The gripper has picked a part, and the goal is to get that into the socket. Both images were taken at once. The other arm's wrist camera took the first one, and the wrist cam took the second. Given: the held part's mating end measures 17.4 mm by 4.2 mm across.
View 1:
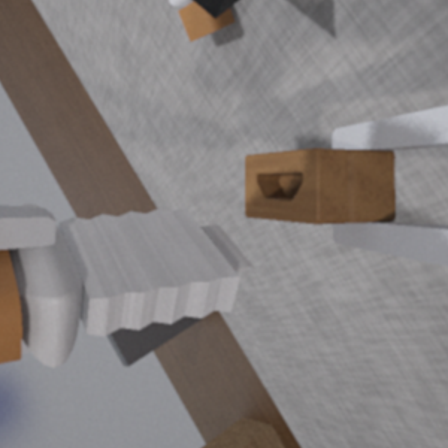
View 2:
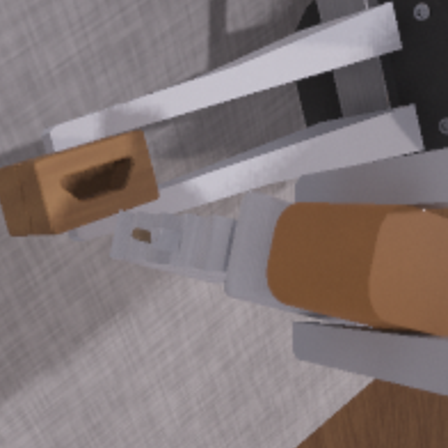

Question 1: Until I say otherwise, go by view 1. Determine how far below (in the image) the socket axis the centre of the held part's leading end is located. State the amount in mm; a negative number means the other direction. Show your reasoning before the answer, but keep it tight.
Tip at (233, 251), socket at (276, 186)
Gap along the axis ≈ 12.0 mm
Pushed straight in, it lands at (276, 249)
Its miss has a component of 63.1 px toward the bottom of the picture
Scale that way ≈ 4.12 px/mm
Offset = 63.1 / 4.12 = 15.3 mm
Answer: 15.3

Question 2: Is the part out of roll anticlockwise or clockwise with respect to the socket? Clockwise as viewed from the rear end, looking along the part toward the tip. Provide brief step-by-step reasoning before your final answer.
Across its tip, its midline runs from (232, 258) to (235, 244)
Matched to the socket, that would run from (234, 260) to (233, 243)
So it's rolled about 30° clockwise
Answer: Clockwise

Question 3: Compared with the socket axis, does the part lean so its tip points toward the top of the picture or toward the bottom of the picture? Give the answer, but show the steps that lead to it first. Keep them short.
Tip at (233, 251)
50 mm back along its center line: (18, 281)
If it were straight, that would be at (17, 262)
The difference has a component of 19.1 px toward the bottom of the picture
At about 5.02 px/mm, that's 19.1 / 5.02 = 3.8 mm
Its rear end leans asin(3.8 / 50) = 4° that way, so its tip points toward the top of the picture
Answer: Up
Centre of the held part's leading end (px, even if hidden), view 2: (147, 245)
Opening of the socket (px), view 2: (100, 180)
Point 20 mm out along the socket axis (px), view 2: (152, 172)
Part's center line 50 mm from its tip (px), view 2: (334, 266)
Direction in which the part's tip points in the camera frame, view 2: [-0.46, -0.06, 0.89]
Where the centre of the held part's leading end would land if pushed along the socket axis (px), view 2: (117, 246)

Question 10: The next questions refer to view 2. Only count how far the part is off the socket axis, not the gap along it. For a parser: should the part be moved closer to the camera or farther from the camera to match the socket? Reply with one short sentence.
It should be moved closer to the camera.
